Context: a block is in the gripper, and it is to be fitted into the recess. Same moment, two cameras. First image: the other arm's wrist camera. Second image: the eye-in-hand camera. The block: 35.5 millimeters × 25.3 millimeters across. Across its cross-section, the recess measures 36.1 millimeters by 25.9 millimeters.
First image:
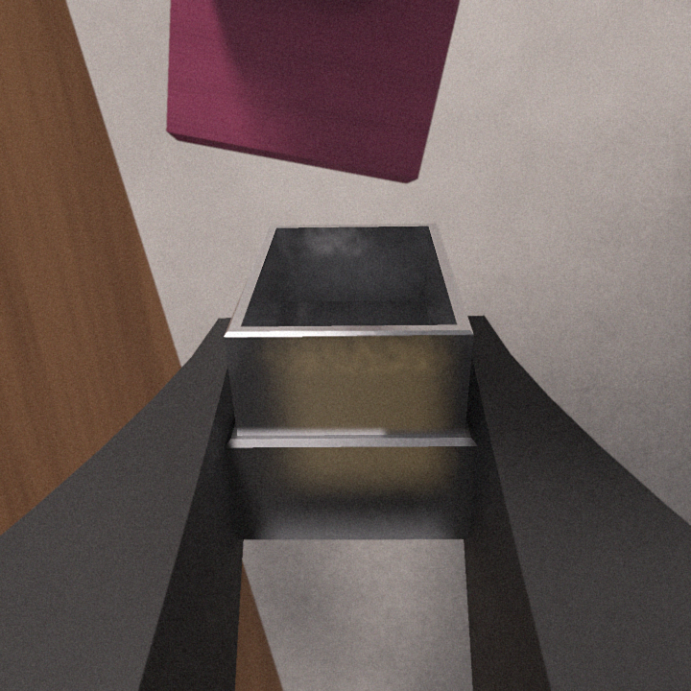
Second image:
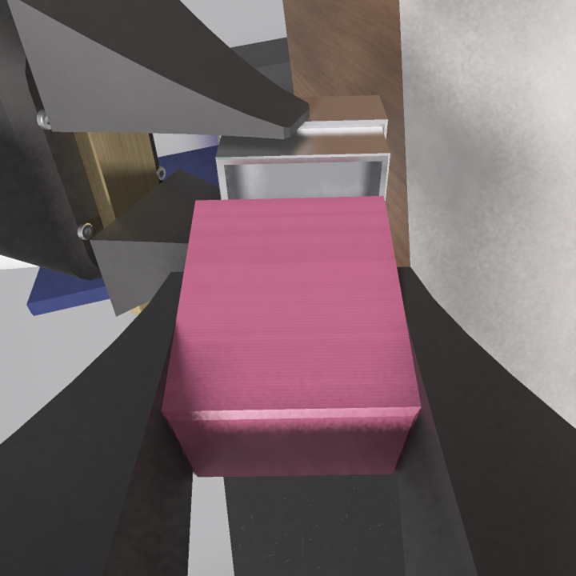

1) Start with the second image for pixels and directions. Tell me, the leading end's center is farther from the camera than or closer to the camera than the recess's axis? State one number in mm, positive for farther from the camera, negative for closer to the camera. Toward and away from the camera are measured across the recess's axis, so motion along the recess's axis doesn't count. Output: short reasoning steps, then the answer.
The second image: leading end at (291, 241), recess at (303, 211)
The first image: leading end at (306, 131), recess at (350, 267)
Let g be the gap along the axis, d the offset away from the second image's camera, and s the offset to the right in the second image
s ≈ -2.8 mm
In the second image it looks 6.0 mm out along the axis: 0.53 g + 0.85 d + 0.02 s = 6.0
In the first image it looks 17.1 mm out along the axis: 0.92 g - 0.01 d + 0.38 s = 17.1
Solving: g = 19.7 mm, d = -5.2 mm
So: -5.2
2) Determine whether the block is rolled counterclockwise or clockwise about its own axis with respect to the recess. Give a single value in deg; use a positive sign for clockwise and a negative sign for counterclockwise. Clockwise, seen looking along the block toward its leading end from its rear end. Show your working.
Across its leading end, its midline runs from (211, 243) to (372, 239)
Matched to the recess, that would run from (211, 243) to (372, 239)
So it's rolled about 0°
So: 0
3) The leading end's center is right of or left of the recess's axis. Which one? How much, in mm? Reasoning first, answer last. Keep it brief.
Leading end at (291, 241), recess at (303, 211)
Gap along the axis ≈ 19.6 mm
Pushed straight in, it lands at (291, 193)
Its miss has a component of 11.8 px left
Scale that way ≈ 4.15 px/mm
Offset = 11.8 / 4.15 = 2.8 mm
So: Left, 2.8 mm
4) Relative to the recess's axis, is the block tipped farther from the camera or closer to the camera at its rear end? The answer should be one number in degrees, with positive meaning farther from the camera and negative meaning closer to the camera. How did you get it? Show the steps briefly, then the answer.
If it were straight, the block would be seen about 35° from end-on
It's seen about 46° from end-on
Its rear end leans 46 - 35 = 11° farther from the camera, so its leading end points closer to the camera
So: 11
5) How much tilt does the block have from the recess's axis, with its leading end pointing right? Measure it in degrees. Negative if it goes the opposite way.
0
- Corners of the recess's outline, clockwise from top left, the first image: (276, 227), (428, 226), (457, 324), (240, 326)
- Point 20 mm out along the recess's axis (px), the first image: (347, 123)
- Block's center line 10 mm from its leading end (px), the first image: (318, 44)
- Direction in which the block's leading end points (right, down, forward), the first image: [-0.18, 0.85, 0.49]
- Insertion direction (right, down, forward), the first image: [0.02, 0.87, 0.49]
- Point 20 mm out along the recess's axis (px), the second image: (305, 261)
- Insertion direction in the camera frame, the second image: [0.00, -0.65, 0.76]
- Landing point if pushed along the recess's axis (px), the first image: (313, 275)
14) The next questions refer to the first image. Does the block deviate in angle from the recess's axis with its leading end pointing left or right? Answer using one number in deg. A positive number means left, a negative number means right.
11
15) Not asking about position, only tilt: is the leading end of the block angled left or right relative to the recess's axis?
Left
